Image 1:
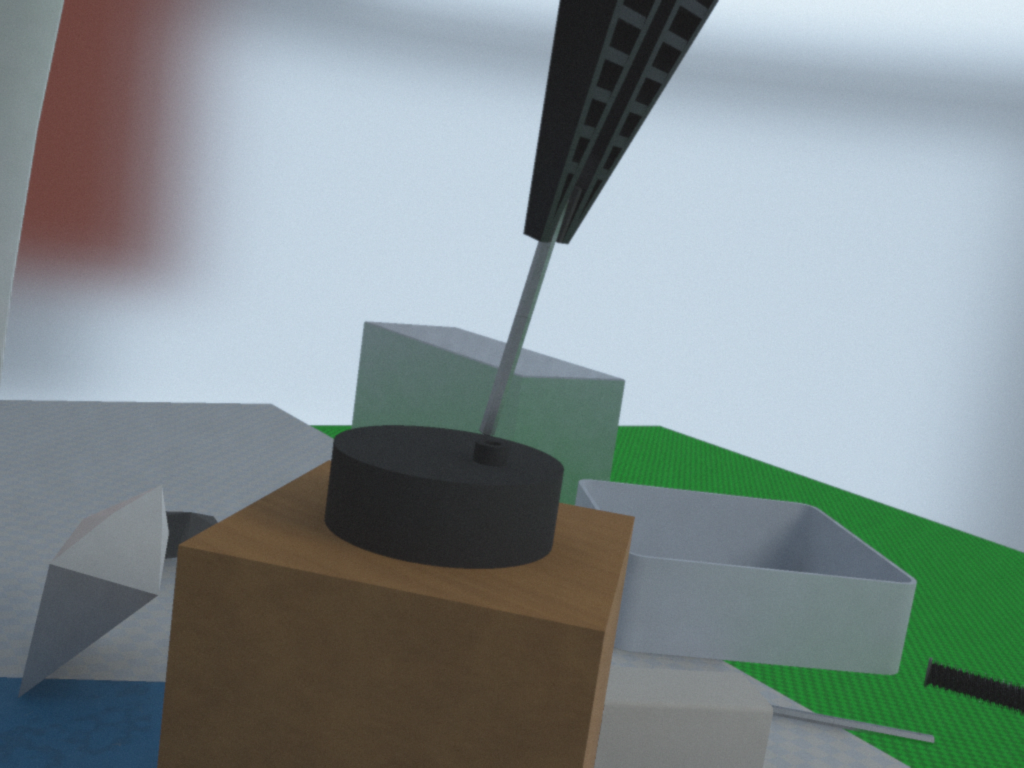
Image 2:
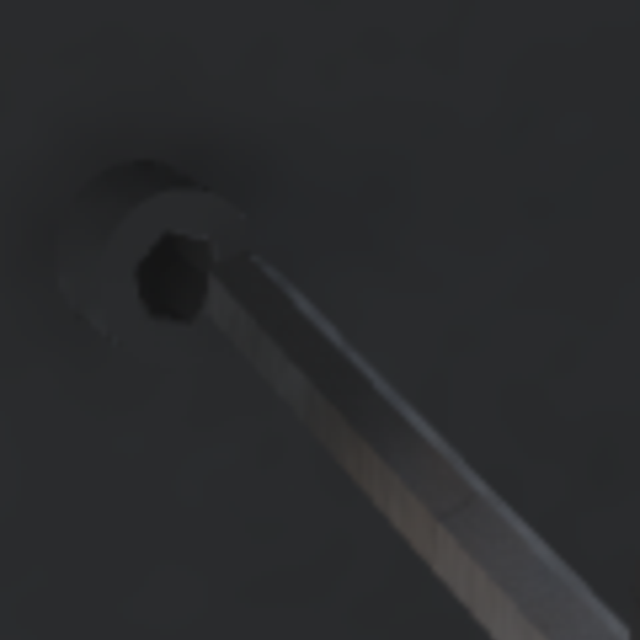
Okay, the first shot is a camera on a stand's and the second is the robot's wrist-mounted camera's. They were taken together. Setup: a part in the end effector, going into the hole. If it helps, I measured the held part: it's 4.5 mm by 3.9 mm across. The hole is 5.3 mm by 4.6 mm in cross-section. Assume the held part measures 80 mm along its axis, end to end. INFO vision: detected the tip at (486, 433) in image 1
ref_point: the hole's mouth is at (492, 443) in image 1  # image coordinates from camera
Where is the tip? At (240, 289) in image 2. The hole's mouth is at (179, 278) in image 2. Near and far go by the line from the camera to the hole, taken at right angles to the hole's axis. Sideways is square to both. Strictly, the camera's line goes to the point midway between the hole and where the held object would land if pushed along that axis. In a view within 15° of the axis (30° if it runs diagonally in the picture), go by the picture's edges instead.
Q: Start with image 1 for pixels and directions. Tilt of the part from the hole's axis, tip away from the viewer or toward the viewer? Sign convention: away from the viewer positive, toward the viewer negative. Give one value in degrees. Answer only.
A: +4.9

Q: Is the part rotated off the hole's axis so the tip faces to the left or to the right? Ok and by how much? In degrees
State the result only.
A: left, 9.2°

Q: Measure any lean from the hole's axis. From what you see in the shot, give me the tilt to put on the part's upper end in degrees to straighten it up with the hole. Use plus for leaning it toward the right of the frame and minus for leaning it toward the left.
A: -9.2°

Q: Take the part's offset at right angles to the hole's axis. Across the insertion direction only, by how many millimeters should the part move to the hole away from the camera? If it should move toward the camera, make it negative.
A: -1 mm

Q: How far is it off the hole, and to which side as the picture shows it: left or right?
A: 2 mm to the left

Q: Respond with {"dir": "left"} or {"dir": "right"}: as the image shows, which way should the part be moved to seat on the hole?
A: {"dir": "right"}

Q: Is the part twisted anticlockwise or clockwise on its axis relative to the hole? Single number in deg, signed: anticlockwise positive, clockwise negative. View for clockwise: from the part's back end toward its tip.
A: -19.8

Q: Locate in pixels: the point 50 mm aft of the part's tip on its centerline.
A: (540, 263)

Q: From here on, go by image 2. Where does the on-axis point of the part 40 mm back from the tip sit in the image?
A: (521, 591)

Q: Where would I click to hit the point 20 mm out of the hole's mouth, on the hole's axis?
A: (364, 404)

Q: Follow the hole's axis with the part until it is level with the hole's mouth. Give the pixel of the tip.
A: (220, 276)

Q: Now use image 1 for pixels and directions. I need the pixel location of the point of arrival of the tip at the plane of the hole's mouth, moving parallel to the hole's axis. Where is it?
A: (485, 441)

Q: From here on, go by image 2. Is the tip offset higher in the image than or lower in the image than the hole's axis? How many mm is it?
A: higher, 1 mm

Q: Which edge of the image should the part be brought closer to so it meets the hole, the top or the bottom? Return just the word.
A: bottom
